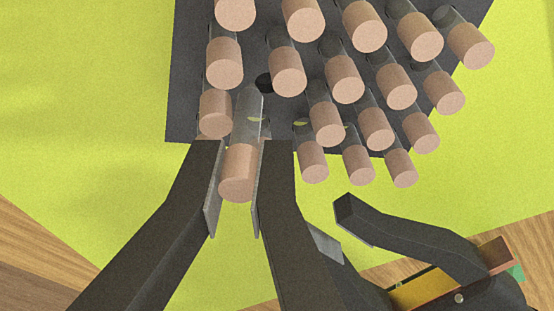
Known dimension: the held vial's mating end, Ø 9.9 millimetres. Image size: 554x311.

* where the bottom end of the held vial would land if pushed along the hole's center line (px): (250, 73)
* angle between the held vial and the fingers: 3°
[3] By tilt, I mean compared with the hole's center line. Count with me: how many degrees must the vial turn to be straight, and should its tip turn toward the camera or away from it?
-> 2 degrees, toward the camera.
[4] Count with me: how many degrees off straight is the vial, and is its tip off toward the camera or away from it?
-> 2 degrees, away from the camera.
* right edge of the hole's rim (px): (280, 81)
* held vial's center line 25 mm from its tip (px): (246, 125)
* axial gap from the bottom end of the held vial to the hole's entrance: 8.6 mm
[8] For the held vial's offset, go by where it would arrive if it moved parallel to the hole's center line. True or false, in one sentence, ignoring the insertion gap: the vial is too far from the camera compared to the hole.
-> False, it is not too far from the camera.
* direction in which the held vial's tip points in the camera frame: [-0.04, -0.65, 0.76]
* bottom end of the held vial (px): (252, 85)
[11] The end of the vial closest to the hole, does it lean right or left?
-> It leans right.
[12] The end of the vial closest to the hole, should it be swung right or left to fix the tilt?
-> It should be swung left.
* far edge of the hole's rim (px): (269, 93)
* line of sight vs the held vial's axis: 35°
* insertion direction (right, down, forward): [-0.19, -0.66, 0.73]
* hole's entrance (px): (267, 83)
